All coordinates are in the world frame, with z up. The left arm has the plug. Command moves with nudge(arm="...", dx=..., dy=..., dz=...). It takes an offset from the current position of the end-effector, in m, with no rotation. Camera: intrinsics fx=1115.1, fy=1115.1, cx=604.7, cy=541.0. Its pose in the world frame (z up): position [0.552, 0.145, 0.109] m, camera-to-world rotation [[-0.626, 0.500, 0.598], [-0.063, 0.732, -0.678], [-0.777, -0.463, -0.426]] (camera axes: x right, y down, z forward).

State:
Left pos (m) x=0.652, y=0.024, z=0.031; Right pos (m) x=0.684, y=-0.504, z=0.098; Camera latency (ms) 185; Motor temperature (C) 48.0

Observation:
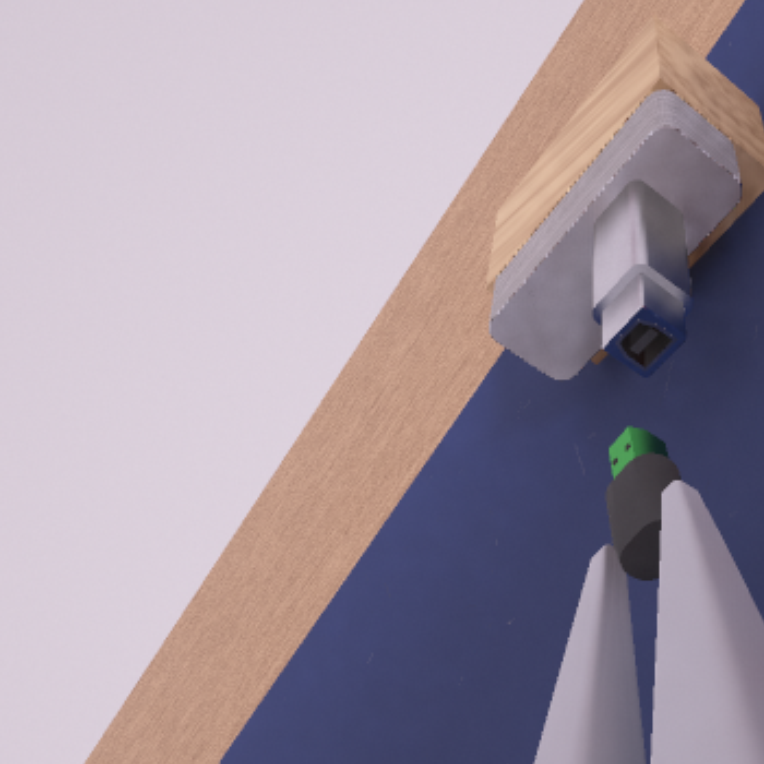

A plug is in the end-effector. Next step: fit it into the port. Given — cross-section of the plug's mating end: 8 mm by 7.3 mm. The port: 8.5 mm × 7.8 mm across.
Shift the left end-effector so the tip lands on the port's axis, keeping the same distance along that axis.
nudge(arm="left", dx=0.000, dy=0.000, dz=-0.003)
